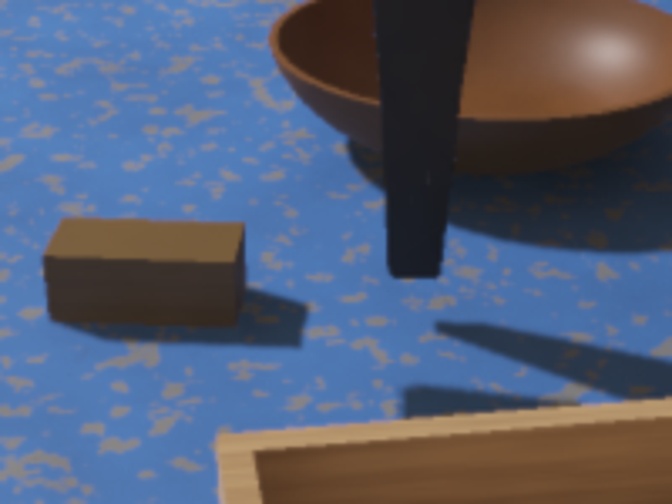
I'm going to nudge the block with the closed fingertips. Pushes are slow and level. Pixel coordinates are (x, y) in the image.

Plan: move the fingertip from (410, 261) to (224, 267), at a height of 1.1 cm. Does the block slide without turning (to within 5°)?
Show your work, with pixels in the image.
In the image, it goes mostly left.
The center of mass is at (147, 271).
The push's line passes through the center of mass.
Pushing left, through the center of mass, slides it with almost no turn.
Answer: Yes
